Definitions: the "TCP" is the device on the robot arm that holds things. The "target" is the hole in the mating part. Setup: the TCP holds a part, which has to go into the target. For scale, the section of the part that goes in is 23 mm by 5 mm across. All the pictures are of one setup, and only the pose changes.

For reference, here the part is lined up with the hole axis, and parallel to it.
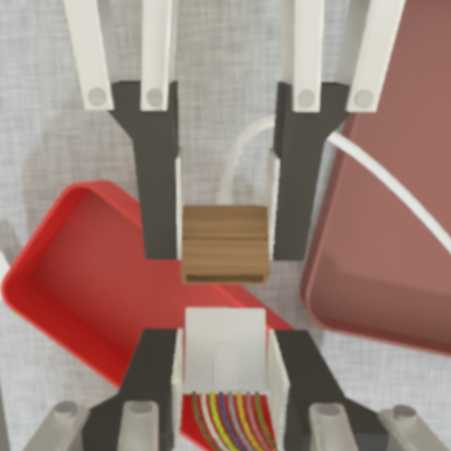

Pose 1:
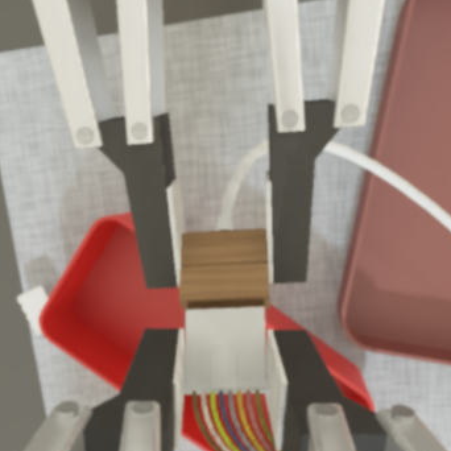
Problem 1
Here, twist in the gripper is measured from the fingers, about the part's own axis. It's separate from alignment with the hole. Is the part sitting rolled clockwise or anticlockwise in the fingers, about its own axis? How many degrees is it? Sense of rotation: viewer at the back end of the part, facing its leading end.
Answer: Anticlockwise, 7°
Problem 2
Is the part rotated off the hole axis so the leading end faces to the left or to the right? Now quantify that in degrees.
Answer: 0°
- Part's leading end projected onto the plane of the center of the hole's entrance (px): [225, 304]

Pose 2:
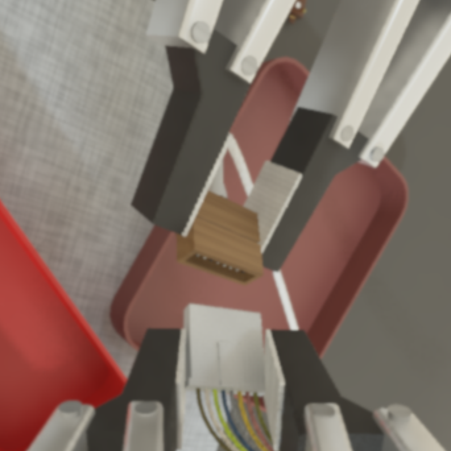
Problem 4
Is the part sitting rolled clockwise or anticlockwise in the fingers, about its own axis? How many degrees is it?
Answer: Clockwise, 22°
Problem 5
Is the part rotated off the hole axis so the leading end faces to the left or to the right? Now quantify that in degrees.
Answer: 0°
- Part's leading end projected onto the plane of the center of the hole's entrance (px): [220, 278]

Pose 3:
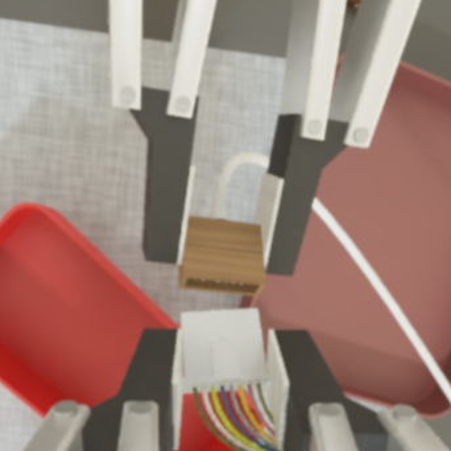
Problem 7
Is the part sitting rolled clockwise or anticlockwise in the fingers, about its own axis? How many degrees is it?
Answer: Anticlockwise, 1°
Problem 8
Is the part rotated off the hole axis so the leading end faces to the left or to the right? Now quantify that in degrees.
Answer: Left, 3°
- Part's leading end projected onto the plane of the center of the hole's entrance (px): [217, 284]

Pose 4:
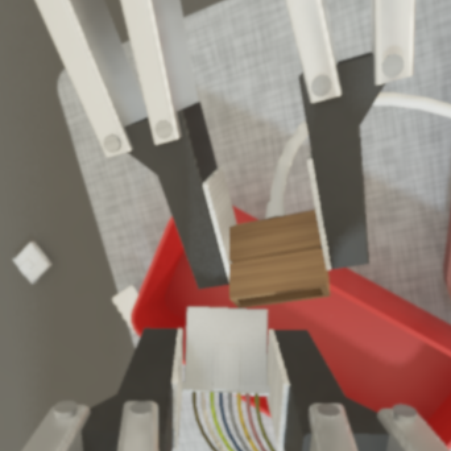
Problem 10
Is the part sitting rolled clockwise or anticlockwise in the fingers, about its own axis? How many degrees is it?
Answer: 0°
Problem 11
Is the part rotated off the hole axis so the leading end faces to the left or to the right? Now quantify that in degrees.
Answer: Right, 2°
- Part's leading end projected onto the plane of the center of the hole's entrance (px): [227, 308]

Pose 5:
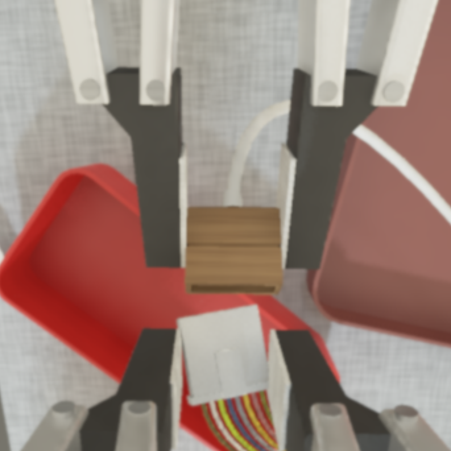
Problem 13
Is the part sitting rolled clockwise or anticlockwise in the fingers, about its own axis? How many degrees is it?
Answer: Clockwise, 12°
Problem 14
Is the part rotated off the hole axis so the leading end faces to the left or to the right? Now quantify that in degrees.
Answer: Left, 10°
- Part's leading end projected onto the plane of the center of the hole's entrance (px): [216, 296]
